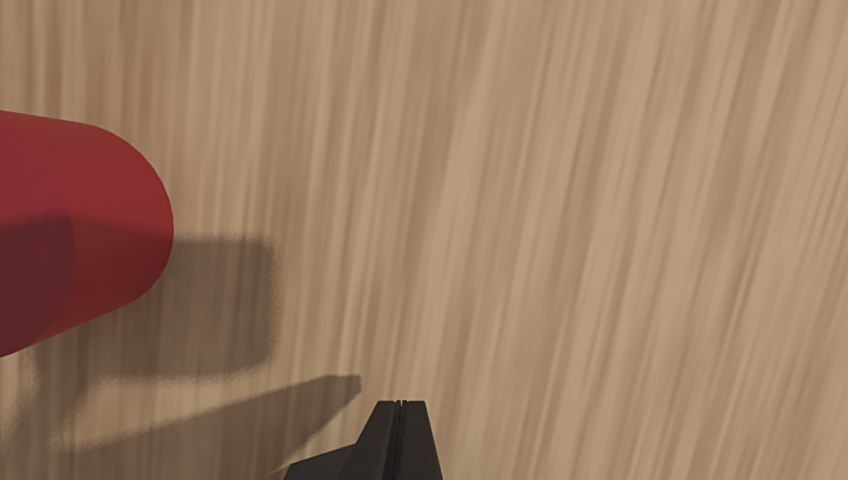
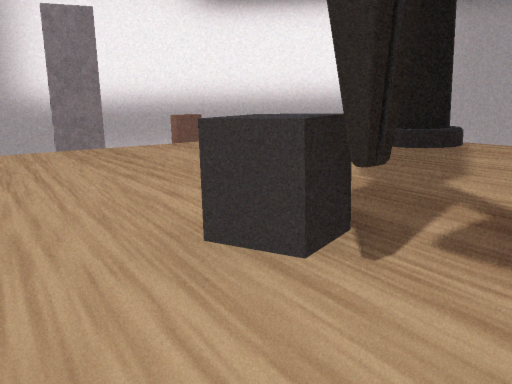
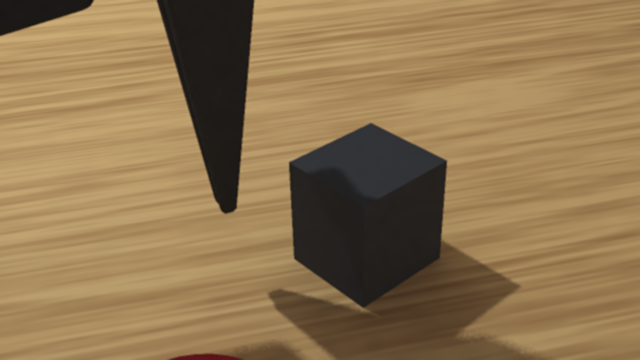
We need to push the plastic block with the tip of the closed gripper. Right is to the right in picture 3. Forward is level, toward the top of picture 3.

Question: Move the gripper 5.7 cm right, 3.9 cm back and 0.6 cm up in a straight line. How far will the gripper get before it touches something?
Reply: All the way
